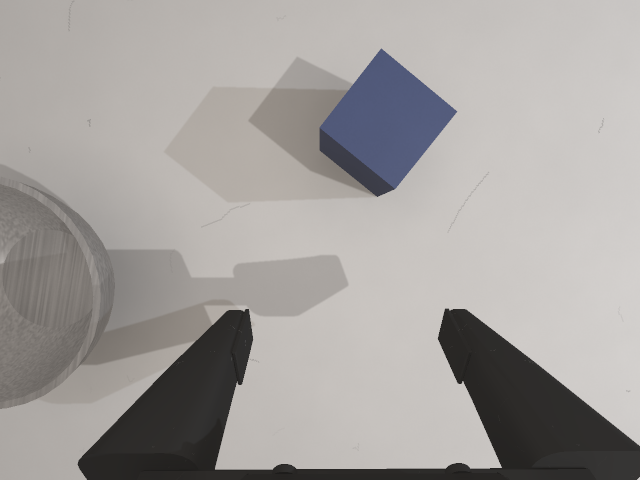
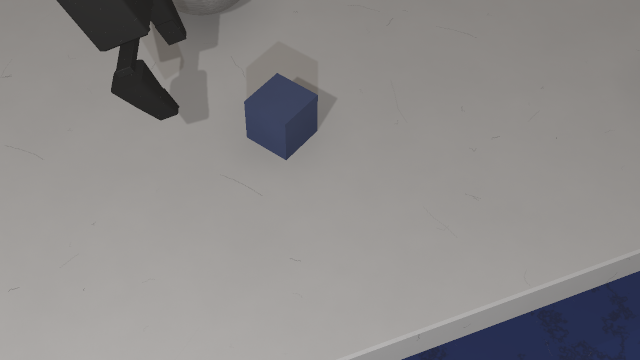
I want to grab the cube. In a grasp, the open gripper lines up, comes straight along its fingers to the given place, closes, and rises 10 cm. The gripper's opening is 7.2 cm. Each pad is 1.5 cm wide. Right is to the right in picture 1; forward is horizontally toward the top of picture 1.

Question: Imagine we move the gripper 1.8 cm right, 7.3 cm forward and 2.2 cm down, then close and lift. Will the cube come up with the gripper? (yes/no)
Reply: yes

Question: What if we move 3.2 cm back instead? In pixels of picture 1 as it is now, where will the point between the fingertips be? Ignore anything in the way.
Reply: [345, 406]

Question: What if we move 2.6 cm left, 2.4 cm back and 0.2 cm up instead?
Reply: [277, 388]

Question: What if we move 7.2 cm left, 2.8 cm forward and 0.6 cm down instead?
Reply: [160, 249]

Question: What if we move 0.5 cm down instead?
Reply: [345, 319]

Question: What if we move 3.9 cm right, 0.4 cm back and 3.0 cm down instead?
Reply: [422, 311]
